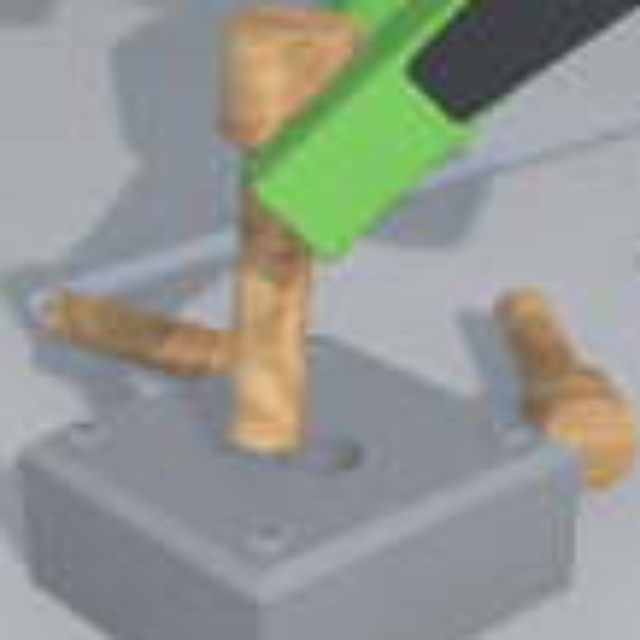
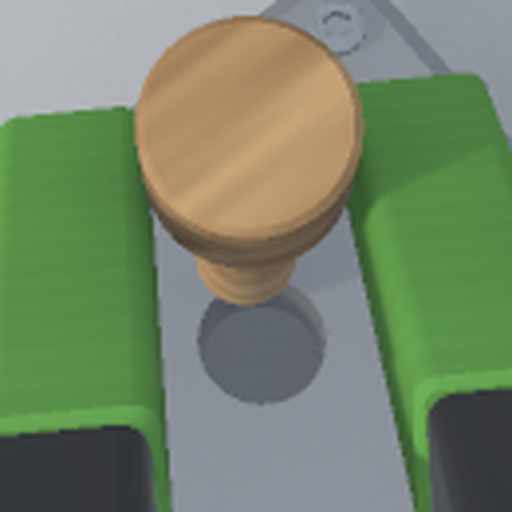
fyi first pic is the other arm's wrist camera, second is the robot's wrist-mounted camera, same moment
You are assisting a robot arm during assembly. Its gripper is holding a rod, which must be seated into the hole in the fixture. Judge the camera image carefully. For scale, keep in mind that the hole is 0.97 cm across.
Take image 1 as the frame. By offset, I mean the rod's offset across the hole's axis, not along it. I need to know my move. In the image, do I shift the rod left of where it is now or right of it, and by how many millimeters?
Right of it, 5.8 mm
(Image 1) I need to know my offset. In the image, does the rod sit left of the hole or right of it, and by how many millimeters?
Left of it, 5.8 mm
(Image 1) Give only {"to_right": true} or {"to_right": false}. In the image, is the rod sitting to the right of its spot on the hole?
{"to_right": false}
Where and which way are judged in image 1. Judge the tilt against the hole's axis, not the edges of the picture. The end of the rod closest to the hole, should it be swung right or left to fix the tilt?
It should be swung right.
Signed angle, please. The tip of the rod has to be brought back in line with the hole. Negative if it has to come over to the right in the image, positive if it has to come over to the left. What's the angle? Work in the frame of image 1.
-5°
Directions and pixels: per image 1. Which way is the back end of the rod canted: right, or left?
It's canted right.
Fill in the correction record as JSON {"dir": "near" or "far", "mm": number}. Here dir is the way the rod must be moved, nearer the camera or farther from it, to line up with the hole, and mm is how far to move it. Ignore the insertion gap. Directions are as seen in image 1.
{"dir": "far", "mm": 1.4}
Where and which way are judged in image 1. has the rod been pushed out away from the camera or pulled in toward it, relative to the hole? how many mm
pulled in toward the camera, 1.4 mm
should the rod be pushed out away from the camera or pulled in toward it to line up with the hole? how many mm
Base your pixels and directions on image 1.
pushed out away from the camera, 1.4 mm
